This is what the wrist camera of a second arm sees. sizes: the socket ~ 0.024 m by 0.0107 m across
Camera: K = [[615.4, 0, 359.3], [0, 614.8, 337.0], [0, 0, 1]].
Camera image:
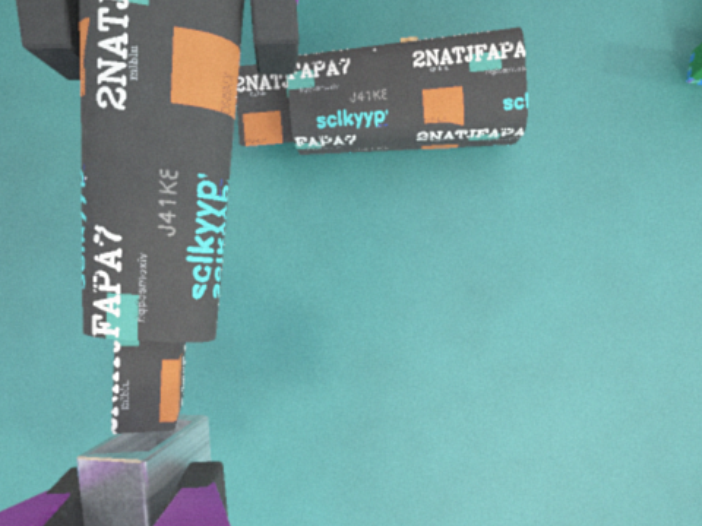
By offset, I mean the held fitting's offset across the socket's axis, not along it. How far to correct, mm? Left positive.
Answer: 1 mm
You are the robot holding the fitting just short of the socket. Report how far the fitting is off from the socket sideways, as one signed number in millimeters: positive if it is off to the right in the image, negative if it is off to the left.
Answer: +1 mm
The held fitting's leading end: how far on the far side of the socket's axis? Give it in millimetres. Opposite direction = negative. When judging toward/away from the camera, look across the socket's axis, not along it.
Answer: -11
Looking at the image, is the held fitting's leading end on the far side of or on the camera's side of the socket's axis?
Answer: camera's side
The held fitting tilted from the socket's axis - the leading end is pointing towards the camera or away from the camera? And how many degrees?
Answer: 0°
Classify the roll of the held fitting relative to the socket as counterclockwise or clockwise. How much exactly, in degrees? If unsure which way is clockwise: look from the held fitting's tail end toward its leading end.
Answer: counterclockwise, 23°
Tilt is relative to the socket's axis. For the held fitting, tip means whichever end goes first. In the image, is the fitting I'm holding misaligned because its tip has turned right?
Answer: No
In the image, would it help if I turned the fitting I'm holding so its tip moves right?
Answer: Yes
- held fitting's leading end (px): (151, 416)
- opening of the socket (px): (148, 434)
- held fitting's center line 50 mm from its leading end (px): (163, 138)
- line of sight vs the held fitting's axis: 74°
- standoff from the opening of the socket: 7 mm
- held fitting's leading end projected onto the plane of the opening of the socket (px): (154, 450)
